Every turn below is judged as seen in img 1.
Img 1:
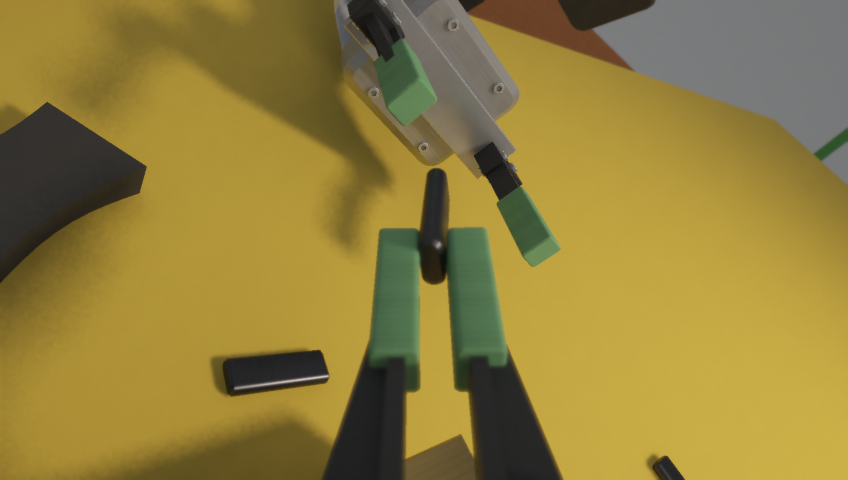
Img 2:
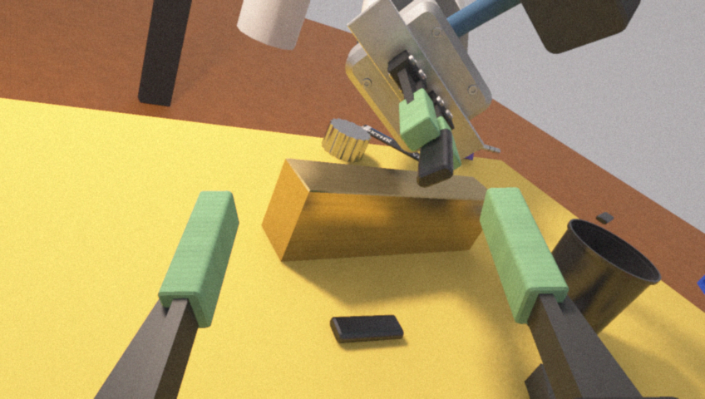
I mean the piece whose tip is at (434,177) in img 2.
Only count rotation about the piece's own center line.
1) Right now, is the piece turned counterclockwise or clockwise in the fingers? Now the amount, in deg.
Counterclockwise, 7°
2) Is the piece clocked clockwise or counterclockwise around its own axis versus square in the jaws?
Counterclockwise
